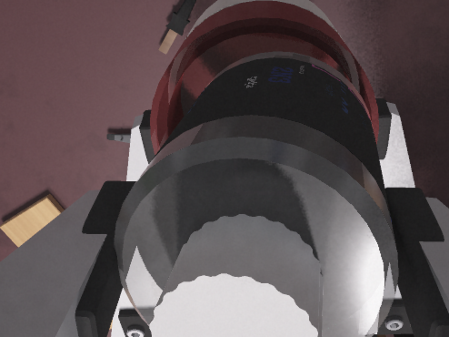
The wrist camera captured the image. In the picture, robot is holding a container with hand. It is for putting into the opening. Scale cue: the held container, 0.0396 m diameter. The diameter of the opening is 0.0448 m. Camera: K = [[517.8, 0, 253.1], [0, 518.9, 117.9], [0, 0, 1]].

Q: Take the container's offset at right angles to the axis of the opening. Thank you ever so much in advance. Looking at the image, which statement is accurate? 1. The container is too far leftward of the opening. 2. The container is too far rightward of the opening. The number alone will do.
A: 2
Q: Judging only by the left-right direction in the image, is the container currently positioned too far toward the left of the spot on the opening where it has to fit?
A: No
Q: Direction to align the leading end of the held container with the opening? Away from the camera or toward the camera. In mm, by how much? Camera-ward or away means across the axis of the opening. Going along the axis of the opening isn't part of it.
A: 0.0 mm
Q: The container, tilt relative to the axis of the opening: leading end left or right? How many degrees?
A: 7 deg right
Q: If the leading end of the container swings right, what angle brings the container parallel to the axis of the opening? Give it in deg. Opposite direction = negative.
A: -7
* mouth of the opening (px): [264, 132]
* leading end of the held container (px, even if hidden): [281, 137]
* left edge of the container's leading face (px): [202, 137]
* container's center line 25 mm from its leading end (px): [268, 193]
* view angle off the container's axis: 24 deg
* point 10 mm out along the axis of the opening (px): [264, 150]
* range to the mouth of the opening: 11.8 cm
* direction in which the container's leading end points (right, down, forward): [0.14, -0.36, 0.92]
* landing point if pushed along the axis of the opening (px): [280, 131]
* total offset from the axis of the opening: 3.7 mm
